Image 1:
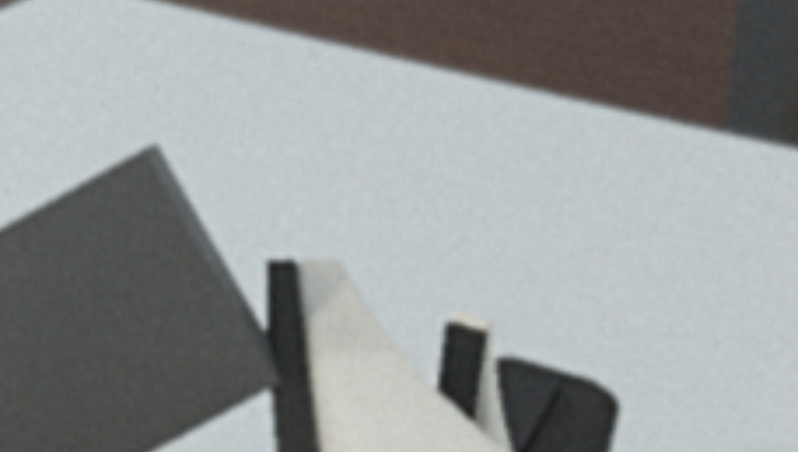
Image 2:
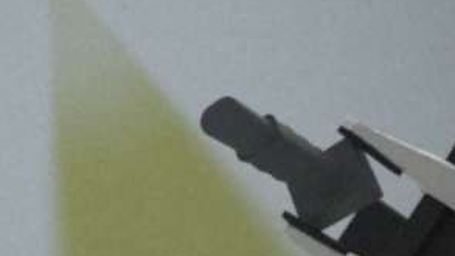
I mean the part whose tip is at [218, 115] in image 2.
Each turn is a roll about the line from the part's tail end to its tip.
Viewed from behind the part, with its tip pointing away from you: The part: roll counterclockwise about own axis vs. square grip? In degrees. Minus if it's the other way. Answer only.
+29
